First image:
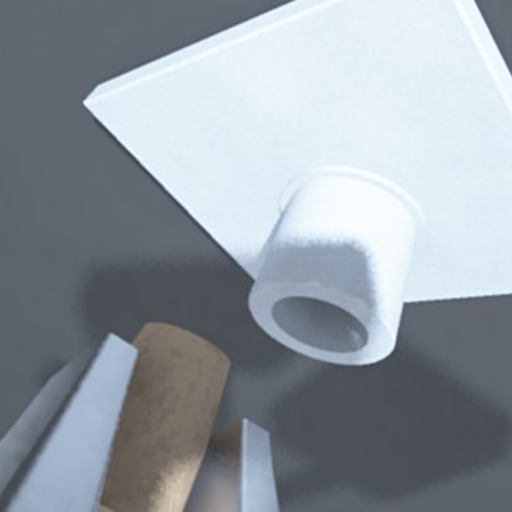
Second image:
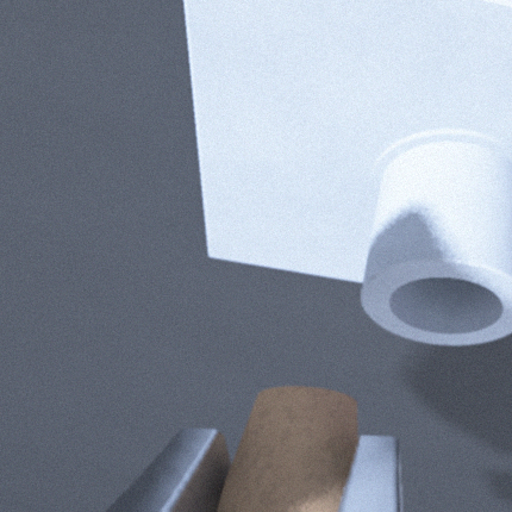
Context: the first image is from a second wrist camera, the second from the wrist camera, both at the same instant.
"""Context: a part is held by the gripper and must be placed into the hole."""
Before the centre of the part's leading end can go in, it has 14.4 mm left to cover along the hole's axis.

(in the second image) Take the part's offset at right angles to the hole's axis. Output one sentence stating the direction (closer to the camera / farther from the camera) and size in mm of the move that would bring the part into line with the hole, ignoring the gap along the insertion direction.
Move it 7.4 mm closer to the camera.
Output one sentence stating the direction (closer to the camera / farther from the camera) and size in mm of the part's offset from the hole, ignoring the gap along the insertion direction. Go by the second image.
The part is 7.4 mm farther from the camera.
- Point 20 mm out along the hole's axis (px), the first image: (283, 440)
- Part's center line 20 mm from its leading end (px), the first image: (117, 485)
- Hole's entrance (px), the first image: (319, 325)
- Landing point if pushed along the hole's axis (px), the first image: (223, 270)
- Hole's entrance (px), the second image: (446, 307)
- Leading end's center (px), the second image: (307, 400)
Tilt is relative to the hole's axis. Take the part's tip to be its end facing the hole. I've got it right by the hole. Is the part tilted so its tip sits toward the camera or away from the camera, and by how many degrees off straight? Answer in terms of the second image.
Tip toward the camera, 5.5°
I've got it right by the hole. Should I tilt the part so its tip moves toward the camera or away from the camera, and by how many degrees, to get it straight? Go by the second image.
Tip away from the camera, 5.5°
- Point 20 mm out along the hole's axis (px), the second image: (436, 435)
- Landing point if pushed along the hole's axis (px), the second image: (326, 314)
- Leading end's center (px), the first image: (187, 346)
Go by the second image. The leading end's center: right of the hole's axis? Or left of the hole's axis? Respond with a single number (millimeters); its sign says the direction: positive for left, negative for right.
+19.3
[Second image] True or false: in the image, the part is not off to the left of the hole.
False
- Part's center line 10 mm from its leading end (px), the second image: (295, 473)
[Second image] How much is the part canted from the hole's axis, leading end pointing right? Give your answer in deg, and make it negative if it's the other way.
-2.3
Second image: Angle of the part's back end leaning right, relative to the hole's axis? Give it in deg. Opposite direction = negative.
+2.3
